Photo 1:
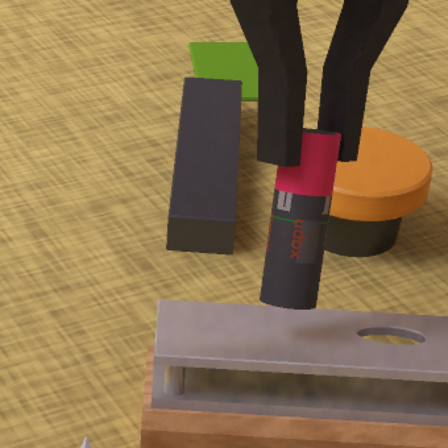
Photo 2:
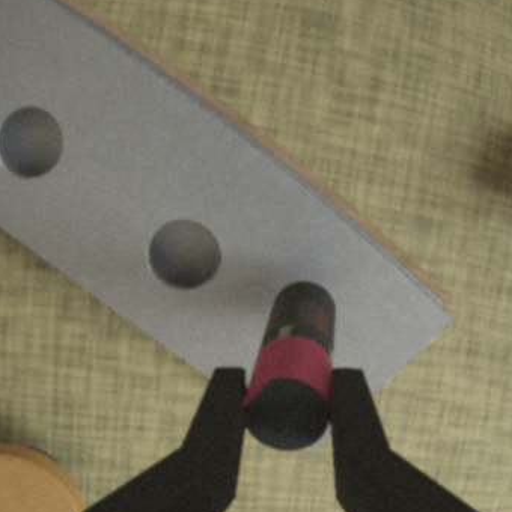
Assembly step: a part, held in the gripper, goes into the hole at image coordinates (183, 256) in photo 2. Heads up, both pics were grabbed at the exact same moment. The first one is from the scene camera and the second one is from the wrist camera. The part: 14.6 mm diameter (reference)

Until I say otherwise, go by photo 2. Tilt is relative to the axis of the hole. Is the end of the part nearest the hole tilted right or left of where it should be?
right
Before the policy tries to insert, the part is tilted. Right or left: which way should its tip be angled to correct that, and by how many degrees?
Left, 4 degrees
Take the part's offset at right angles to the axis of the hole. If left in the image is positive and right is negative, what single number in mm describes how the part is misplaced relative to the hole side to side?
-31.0 mm
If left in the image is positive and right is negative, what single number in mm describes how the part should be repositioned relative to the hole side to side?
+31.0 mm
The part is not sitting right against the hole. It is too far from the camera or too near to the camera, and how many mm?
Too far from the camera, by 1.8 mm.
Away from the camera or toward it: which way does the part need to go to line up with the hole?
toward
